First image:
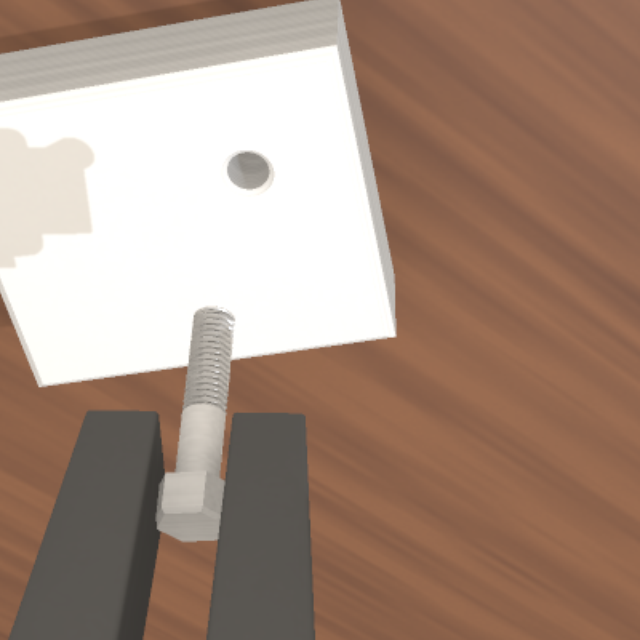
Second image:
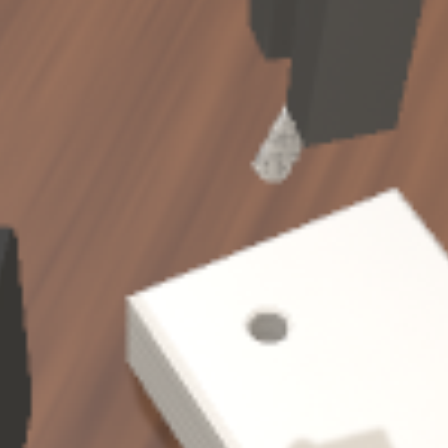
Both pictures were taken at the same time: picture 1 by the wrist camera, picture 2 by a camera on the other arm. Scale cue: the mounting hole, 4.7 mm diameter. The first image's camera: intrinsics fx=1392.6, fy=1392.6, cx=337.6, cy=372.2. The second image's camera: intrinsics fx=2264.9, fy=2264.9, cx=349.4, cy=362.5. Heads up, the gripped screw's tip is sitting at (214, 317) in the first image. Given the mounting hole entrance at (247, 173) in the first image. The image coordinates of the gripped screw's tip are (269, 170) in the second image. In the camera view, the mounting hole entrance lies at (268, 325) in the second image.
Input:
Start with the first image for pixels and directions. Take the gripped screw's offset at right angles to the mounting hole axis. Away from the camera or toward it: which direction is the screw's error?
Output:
Toward the camera.
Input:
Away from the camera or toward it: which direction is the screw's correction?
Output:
Away from the camera.
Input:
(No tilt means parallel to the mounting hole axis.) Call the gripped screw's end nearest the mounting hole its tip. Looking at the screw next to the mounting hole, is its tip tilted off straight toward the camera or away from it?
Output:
Its tip is tilted off toward the camera.
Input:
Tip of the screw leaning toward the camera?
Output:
Yes
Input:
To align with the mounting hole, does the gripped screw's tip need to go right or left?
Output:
right
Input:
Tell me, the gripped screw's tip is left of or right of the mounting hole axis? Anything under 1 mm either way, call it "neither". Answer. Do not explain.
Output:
left
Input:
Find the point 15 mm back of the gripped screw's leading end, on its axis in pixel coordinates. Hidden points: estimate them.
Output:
(199, 458)
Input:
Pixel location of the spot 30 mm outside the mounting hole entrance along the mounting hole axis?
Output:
(225, 332)
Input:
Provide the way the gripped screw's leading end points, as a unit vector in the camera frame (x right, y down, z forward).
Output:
[0.04, -0.85, 0.53]
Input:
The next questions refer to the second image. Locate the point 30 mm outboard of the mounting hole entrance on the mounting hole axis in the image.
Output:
(280, 159)
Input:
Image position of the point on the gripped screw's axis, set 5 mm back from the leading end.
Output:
(287, 138)
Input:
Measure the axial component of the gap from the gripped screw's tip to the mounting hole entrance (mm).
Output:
29.8
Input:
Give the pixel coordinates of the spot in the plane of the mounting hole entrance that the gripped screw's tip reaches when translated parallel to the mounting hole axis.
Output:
(258, 334)
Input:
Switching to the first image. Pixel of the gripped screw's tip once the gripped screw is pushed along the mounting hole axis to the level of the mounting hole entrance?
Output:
(238, 160)
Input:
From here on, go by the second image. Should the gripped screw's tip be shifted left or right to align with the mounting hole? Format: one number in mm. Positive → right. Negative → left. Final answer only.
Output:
1.1
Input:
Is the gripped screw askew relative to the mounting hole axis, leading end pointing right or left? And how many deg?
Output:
19.3° left
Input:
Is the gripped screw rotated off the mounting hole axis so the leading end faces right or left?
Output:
left
